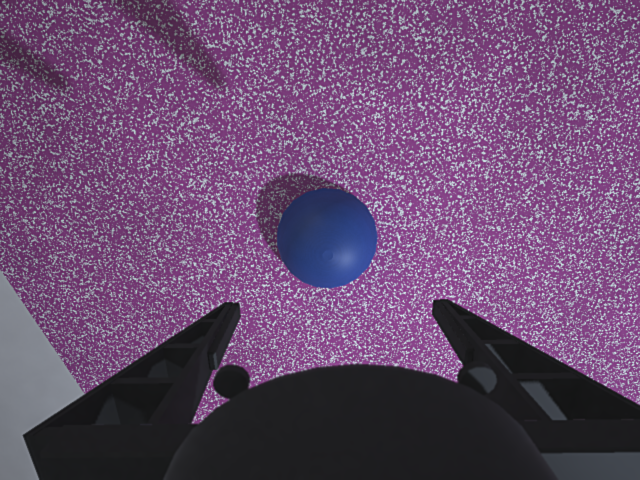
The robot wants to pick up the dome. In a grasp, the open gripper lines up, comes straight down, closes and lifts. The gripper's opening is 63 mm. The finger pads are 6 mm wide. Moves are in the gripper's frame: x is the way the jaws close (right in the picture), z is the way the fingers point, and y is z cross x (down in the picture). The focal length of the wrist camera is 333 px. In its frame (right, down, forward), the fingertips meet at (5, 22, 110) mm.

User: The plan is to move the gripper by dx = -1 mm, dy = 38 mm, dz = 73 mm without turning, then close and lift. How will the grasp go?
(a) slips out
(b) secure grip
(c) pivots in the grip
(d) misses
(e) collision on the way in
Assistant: d

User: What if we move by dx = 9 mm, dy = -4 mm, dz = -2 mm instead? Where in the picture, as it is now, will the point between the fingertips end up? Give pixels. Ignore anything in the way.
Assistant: (364, 298)

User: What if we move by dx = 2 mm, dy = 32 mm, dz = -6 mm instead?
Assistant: (342, 400)

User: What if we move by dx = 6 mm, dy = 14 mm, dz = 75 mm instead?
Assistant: (340, 262)

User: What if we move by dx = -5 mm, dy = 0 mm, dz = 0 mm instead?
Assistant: (322, 308)
